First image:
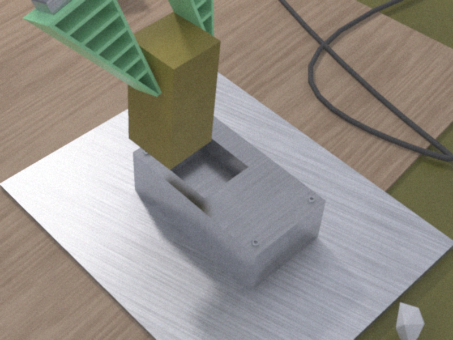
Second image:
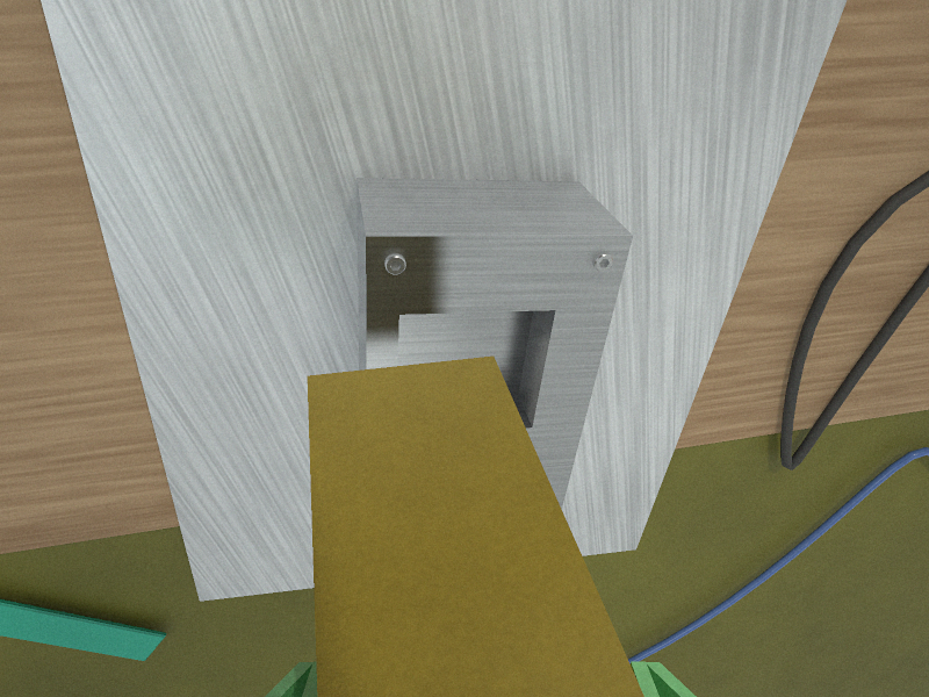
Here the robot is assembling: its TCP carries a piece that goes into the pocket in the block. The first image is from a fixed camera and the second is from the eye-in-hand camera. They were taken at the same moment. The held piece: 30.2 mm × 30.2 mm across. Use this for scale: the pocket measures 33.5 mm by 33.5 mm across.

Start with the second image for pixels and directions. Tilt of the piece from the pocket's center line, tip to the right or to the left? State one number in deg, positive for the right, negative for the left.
-1
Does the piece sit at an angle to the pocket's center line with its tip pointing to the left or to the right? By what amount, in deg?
1° left
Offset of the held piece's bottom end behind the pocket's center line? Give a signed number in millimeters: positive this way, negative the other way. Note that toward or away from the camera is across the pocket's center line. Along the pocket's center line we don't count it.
-12.8
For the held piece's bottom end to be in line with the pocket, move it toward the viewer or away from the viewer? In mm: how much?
12.8 mm away
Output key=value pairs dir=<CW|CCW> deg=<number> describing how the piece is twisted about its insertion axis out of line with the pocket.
dir=CCW deg=3
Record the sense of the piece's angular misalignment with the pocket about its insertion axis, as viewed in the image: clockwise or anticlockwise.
anticlockwise
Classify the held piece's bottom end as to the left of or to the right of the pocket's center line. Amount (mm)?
15.6 mm left
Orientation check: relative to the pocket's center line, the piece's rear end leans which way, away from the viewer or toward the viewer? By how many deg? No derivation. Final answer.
1° away
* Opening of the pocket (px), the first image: (205, 165)
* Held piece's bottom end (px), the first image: (170, 139)
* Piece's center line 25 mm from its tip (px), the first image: (171, 103)
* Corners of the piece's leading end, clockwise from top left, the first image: (128, 138), (170, 111), (211, 140), (169, 170)
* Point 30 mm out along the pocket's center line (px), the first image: (207, 126)
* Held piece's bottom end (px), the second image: (405, 433)
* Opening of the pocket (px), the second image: (472, 376)
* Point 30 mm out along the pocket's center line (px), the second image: (505, 474)
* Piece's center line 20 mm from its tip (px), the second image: (424, 524)
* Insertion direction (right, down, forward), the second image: [-0.19, -0.57, 0.80]
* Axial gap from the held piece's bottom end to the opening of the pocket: 26.0 mm
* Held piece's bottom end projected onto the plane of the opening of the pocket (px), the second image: (390, 349)
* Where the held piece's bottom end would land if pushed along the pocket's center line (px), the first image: (170, 173)
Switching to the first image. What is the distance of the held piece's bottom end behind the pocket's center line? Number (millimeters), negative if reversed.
-6.5
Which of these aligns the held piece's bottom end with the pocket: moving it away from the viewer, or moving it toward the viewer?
Away
